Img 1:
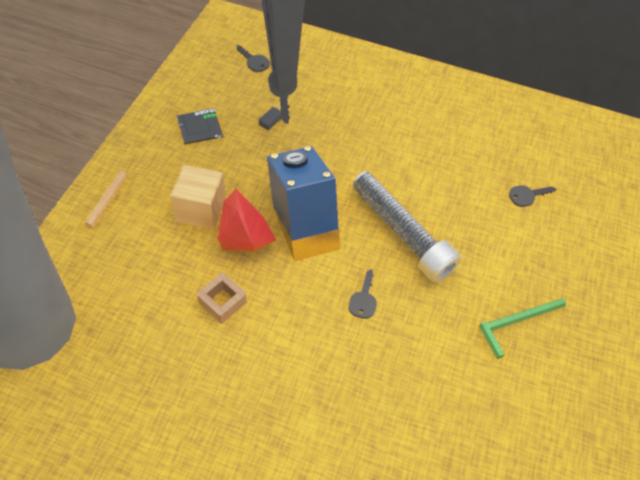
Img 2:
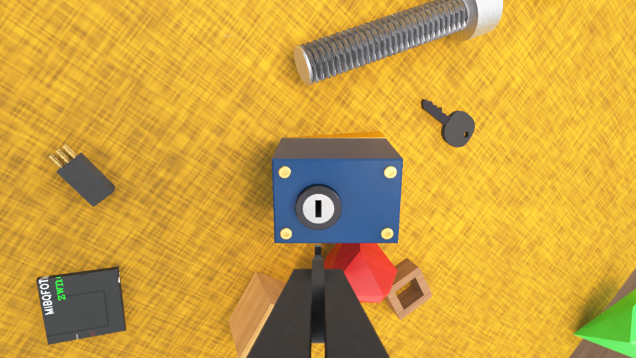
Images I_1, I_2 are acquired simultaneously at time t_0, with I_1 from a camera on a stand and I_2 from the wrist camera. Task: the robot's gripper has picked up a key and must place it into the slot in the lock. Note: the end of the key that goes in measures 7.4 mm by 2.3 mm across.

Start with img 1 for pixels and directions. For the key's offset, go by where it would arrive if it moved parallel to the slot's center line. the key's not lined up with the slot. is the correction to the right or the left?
to the right
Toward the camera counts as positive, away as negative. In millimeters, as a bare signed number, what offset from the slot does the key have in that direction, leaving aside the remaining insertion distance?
0.7
